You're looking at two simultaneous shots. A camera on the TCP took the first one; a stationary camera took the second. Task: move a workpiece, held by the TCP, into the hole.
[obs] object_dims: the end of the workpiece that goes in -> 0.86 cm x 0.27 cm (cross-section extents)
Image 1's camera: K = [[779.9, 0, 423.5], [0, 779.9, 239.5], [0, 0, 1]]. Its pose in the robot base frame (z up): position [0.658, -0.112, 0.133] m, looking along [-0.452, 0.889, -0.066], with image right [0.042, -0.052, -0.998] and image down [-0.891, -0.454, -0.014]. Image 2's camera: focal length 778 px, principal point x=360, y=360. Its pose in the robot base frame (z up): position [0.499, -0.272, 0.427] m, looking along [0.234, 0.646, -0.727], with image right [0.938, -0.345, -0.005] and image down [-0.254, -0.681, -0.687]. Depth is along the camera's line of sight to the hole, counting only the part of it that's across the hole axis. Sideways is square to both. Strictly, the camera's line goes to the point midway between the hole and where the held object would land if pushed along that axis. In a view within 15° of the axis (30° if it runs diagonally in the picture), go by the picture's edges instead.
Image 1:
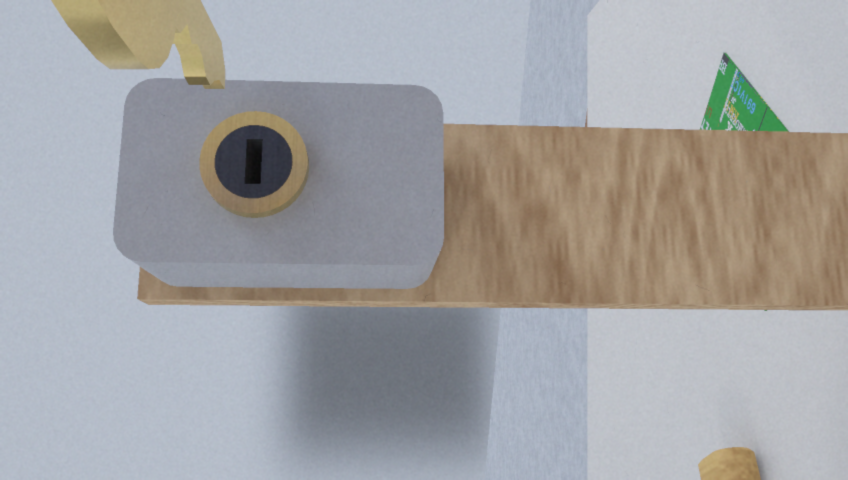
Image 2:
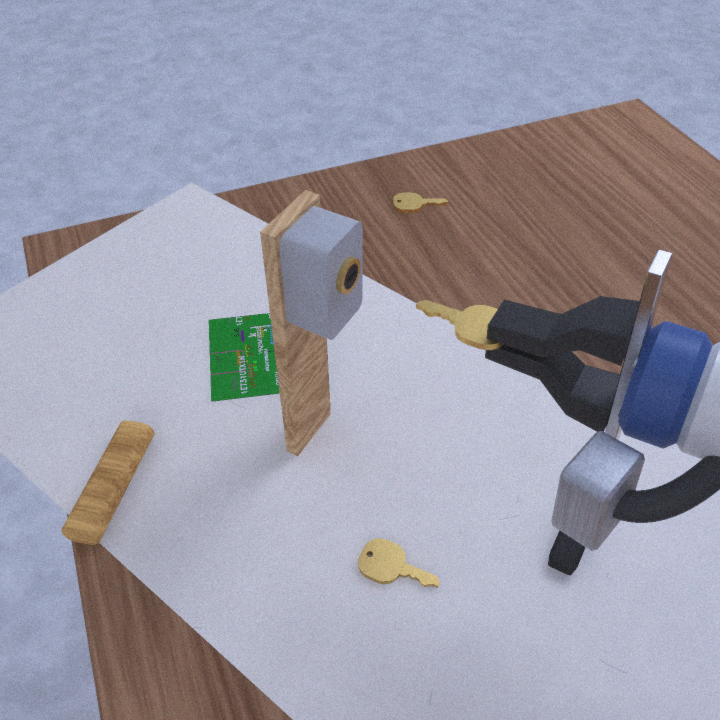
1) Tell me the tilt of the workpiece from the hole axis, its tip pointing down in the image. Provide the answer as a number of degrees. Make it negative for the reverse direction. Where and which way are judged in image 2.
2
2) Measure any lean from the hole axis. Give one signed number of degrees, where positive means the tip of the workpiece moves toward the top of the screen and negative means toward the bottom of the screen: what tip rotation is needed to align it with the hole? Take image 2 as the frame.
2
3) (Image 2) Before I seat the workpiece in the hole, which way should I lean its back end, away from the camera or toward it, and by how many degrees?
Away from the camera, by 2 degrees.
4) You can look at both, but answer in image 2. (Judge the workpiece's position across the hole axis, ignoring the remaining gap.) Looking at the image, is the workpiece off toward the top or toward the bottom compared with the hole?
It's off toward the bottom of the image.
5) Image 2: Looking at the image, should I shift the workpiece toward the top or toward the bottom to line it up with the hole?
Shift it toward the top of the image.
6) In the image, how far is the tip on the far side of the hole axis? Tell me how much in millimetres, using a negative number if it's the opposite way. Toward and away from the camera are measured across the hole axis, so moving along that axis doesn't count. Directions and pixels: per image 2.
-1
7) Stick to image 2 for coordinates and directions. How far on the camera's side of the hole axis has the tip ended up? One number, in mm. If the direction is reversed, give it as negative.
1
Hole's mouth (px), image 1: x=253, y=161
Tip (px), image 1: x=215, y=80
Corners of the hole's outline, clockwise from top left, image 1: x=246, y=138, x=262, y=139, x=260, y=184, x=244, y=183
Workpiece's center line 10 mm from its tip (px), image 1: x=195, y=46
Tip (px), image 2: x=417, y=305
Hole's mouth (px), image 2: x=351, y=276
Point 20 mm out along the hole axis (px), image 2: x=384, y=289
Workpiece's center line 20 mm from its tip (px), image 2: x=452, y=316
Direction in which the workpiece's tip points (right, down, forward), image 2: [-0.87, -0.32, 0.38]
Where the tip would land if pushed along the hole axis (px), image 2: x=349, y=279
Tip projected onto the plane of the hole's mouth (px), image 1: x=256, y=170
